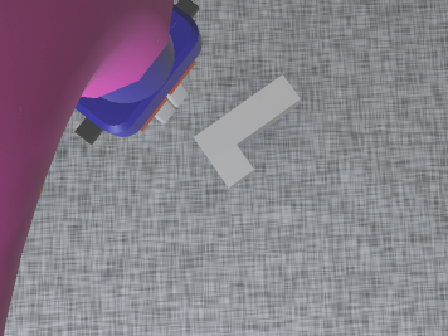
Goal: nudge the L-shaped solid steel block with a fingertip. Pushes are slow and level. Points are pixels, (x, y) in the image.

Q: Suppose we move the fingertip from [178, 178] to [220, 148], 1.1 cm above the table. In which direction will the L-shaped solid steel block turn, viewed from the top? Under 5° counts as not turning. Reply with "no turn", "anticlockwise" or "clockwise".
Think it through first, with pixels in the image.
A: In the image, it goes mostly right.
The center of mass is at [244, 130].
The push's line passes through the center of mass.
Pushing right, through the center of mass, slides it with almost no turn.
Answer: no turn
